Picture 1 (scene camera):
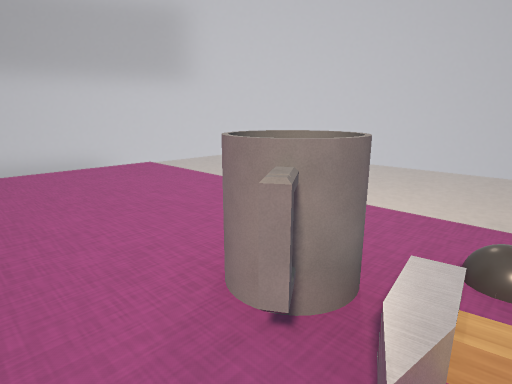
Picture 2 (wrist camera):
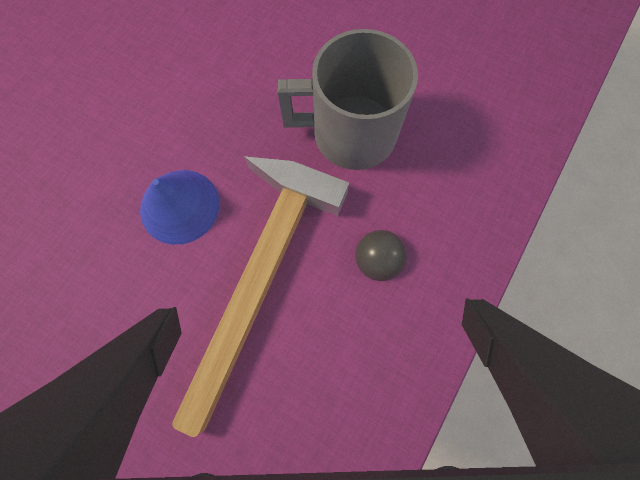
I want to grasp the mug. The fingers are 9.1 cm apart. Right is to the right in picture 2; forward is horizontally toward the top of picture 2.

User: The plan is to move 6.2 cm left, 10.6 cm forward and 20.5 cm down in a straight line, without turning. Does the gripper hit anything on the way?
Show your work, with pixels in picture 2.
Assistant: Path of the gripper's tip: (321, 315) to (252, 213)
Height above the table: 21.2 cm to 0.7 cm
After 22.8 cm, a finger hits the cone at (194, 214).
Answer: Yes
